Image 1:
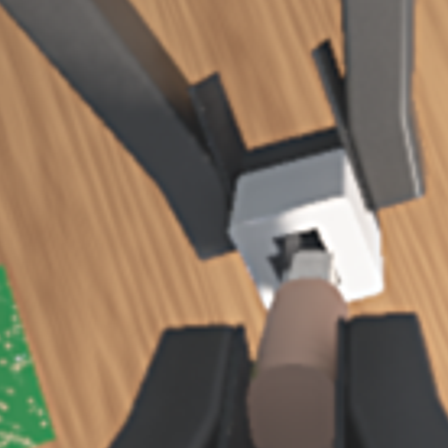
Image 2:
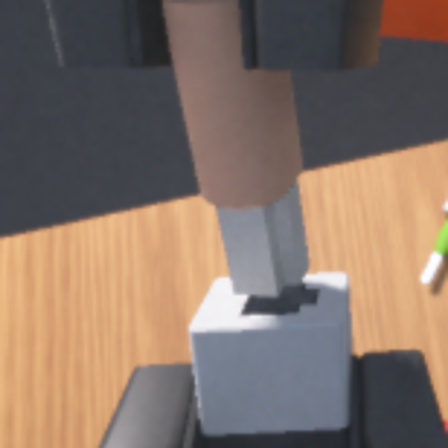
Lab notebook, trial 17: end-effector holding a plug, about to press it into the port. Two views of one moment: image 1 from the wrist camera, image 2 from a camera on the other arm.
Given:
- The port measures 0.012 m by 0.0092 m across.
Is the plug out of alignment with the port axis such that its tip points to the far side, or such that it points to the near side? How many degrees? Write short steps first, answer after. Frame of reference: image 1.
Tip at (318, 282)
30 mm back along its center line: (302, 371)
If it were straight, that would be at (312, 409)
The difference has a component of 33.9 px to the near side
At about 5.0 px/mm, that's 33.9 / 5.0 = 6.8 mm
Its back end leans asin(6.8 / 30) = 13° that way, so its tip points to the far side
Answer: far side, 13 degrees

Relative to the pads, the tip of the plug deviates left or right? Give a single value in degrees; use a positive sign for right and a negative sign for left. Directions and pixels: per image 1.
1

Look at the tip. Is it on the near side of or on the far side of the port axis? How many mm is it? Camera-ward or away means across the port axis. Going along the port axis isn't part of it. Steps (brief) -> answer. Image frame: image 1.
Image 1: tip at (318, 282), port at (308, 261)
Image 2: tip at (269, 274), port at (274, 298)
Let g be the gap along the axis, d the offset away from image 1's camera, and s the offset to the right in image 1
s ≈ 1.9 mm
In image 1 it looks 3.4 mm out along the axis: 0.6 g + 0.8 d - 0.01 s = 3.4
In image 2 it looks 3.5 mm out along the axis: 0.94 g + 0.3 d + 0.18 s = 3.5
Solving: g = 2.6 mm, d = 2.3 mm
Answer: far side, 2.3 mm

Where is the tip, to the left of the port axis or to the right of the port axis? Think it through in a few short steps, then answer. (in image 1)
Tip at (318, 282), port at (308, 261)
Gap along the axis ≈ 2.7 mm
Pushed straight in, it lands at (318, 272)
Its miss has a component of 11.0 px right
Scale that way ≈ 5.89 px/mm
Offset = 11.0 / 5.89 = 1.9 mm
Answer: right

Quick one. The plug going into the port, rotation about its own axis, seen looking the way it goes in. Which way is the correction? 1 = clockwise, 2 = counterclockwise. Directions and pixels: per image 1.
2

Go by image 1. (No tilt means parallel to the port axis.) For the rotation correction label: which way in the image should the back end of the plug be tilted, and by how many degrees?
Right, 3°
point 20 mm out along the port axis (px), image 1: (303, 339)
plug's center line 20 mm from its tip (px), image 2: (248, 150)
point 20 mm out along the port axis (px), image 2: (262, 162)
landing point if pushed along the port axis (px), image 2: (271, 291)

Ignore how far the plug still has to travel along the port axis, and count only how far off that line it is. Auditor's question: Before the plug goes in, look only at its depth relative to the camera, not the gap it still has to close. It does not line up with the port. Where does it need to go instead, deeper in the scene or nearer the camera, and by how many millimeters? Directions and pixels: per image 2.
Nearer the camera, 2.9 mm

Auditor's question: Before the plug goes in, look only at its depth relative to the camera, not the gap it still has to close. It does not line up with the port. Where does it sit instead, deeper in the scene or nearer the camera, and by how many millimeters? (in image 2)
Deeper in the scene, 2.9 mm

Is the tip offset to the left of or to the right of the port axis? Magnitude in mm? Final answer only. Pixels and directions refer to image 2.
left, 0.4 mm

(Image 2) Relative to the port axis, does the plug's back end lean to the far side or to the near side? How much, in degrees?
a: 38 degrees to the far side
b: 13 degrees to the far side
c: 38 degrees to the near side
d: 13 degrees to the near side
d

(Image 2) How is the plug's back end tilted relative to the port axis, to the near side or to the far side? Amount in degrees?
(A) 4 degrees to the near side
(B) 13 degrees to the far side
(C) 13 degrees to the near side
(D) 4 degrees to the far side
C
